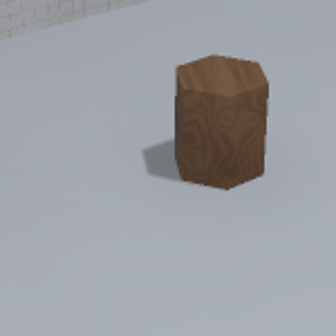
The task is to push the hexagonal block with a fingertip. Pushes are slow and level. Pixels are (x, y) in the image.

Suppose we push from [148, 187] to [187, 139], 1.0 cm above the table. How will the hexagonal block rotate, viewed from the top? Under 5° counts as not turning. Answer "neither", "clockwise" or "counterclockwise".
clockwise
